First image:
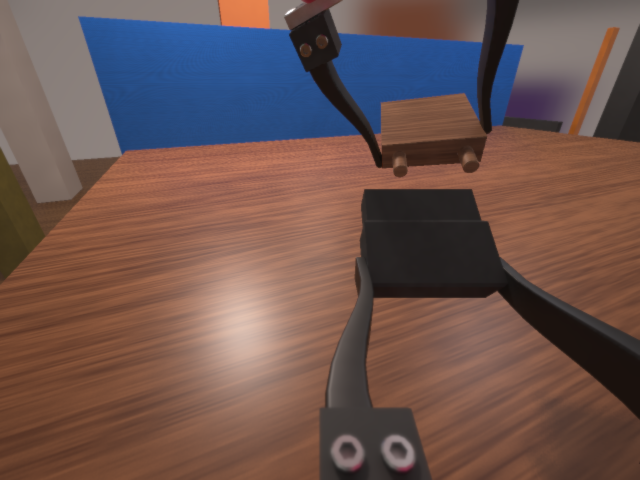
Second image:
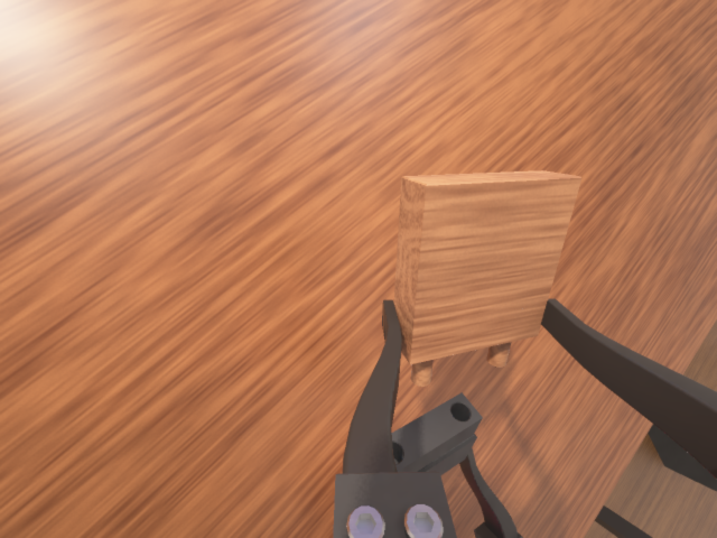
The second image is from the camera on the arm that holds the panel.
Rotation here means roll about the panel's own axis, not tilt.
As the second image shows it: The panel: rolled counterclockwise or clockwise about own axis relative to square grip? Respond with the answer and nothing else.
Counterclockwise
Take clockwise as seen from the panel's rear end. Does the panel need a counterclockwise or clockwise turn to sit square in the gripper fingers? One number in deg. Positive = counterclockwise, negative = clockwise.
-16.5
